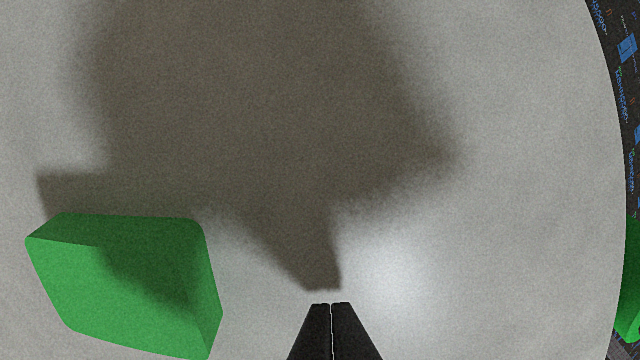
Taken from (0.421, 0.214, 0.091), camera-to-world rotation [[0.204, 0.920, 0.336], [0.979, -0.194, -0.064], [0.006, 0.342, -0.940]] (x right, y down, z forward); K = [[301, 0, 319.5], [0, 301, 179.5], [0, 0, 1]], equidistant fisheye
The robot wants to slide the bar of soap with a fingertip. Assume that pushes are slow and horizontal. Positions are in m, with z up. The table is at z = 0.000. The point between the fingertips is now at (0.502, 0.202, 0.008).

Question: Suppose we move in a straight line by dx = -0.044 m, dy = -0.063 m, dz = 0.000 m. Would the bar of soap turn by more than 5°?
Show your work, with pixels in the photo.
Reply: The push goes from (330, 310) to (138, 235).
In the photo, it goes mostly left.
The center of mass is at (118, 284). Projected to the push's height, it's at (122, 279).
The push's line passes above the center of mass.
Pushing left, above the center of mass, turns it counterclockwise.
Answer: Yes.
